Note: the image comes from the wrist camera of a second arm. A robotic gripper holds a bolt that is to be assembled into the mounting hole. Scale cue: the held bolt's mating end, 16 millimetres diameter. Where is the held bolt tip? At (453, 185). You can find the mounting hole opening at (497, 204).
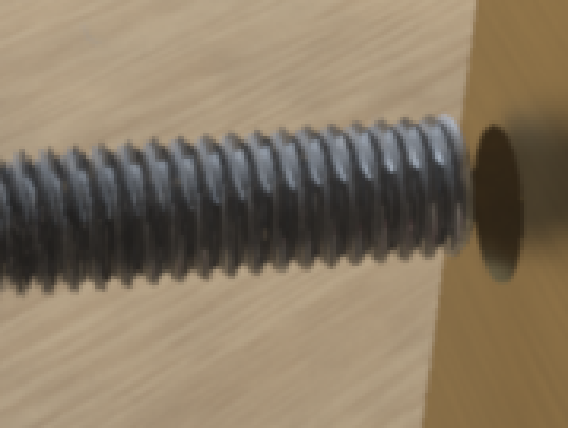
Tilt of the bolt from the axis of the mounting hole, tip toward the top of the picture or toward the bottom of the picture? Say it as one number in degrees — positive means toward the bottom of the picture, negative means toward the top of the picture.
-1

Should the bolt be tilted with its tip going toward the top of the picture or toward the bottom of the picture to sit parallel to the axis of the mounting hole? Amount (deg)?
Down, 1°

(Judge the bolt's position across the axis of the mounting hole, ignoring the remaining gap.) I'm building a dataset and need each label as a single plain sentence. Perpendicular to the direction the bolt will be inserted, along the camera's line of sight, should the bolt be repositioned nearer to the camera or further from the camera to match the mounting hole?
It should be repositioned nearer to the camera.

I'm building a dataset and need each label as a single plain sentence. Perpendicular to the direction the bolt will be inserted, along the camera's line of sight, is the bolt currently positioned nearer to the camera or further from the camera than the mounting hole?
It is positioned further from the camera.
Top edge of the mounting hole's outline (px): (492, 124)
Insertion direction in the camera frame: [0.96, -0.08, 0.28]
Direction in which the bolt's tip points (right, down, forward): [0.95, -0.11, 0.28]
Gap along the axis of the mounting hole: 3.3 mm
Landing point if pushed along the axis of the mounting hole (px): (482, 183)
